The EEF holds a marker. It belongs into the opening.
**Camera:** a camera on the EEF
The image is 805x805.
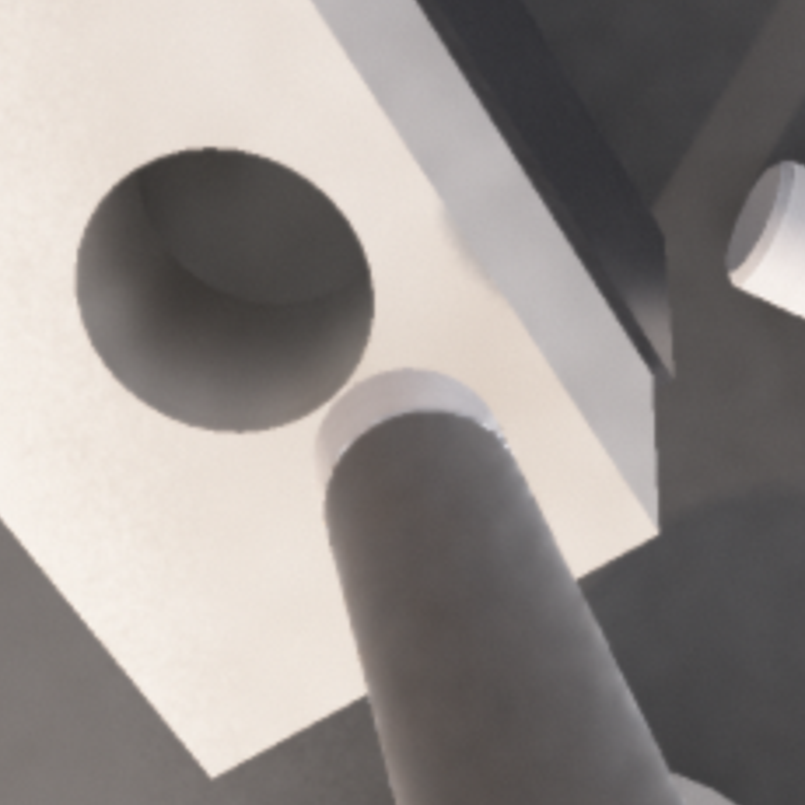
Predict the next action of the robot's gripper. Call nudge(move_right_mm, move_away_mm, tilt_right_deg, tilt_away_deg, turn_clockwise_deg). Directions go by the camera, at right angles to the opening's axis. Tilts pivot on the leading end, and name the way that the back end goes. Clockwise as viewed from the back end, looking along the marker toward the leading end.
nudge(-15.0, -4.5, -9, 8, 0)
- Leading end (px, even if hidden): (407, 458)
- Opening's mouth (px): (225, 294)
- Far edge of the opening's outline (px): (193, 426)
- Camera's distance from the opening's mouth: 18.2 cm
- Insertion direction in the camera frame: [-0.03, -0.52, 0.85]
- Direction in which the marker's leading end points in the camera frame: [-0.22, -0.44, 0.87]
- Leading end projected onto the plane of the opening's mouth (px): (415, 411)
